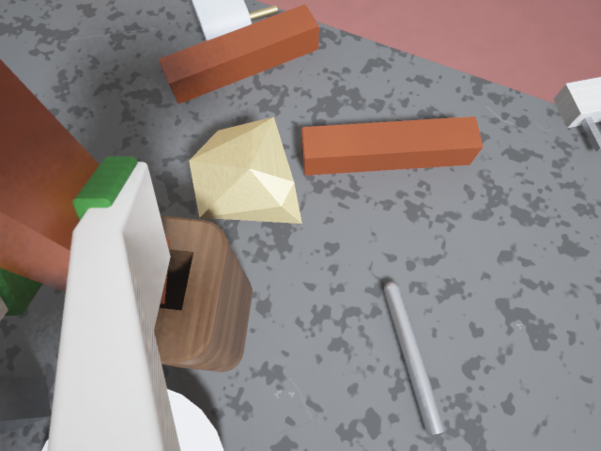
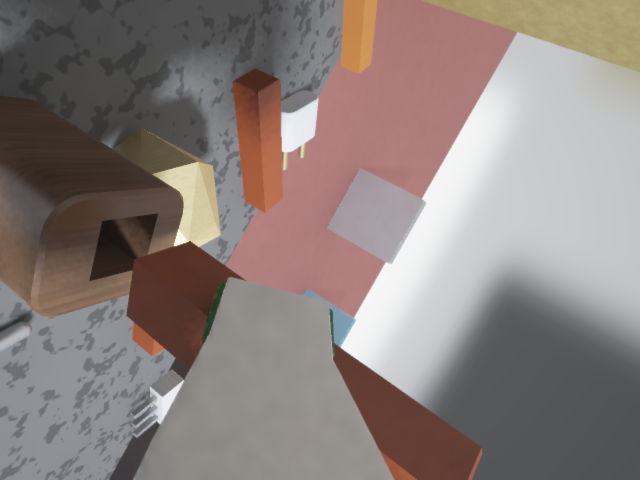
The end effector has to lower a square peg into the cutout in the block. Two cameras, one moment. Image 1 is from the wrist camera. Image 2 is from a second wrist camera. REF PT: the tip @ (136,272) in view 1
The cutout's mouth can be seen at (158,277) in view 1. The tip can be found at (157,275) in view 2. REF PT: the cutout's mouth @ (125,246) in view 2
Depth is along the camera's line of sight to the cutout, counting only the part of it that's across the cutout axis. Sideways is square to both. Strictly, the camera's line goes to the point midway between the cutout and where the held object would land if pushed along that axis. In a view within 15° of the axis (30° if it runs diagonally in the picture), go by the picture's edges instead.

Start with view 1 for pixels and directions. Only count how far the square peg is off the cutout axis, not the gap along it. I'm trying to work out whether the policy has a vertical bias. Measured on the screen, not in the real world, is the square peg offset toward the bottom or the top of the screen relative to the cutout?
Bottom
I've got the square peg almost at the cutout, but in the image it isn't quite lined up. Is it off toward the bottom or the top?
bottom
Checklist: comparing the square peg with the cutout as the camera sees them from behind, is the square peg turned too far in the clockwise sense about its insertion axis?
No
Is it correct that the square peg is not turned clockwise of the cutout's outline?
Yes
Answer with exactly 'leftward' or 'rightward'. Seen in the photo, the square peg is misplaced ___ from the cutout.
leftward
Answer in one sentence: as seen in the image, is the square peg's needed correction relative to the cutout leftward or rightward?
Its needed correction is rightward.
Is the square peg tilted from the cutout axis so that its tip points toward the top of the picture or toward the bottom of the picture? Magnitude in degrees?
1 degree up
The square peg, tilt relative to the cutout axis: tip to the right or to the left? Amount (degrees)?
0 degrees
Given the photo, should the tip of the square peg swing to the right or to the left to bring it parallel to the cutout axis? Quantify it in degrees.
0 degrees
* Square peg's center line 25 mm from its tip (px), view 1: (95,245)
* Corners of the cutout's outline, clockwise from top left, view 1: (136,245), (193,251), (181,310), (121,303)
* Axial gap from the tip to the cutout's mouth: 16.4 mm
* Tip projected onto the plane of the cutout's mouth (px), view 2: (117,246)
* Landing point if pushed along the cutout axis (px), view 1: (155,285)
